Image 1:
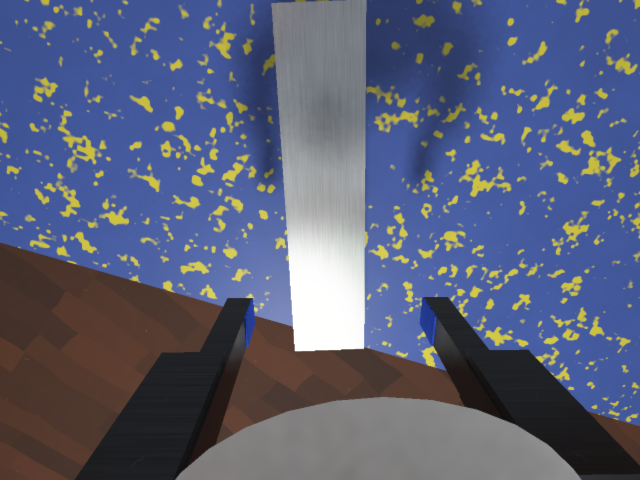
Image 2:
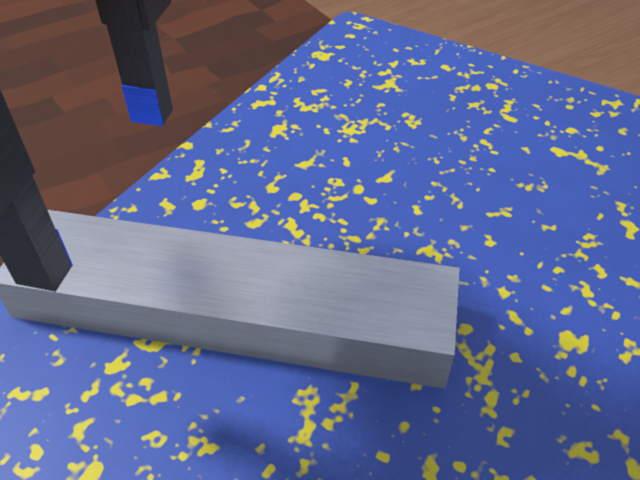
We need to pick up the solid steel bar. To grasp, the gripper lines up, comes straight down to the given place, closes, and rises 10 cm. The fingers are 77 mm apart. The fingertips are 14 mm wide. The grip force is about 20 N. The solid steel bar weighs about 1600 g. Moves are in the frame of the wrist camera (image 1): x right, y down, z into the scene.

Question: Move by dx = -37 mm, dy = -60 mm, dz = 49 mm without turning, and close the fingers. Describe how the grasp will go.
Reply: A finger hits the solid steel bar on the way in.
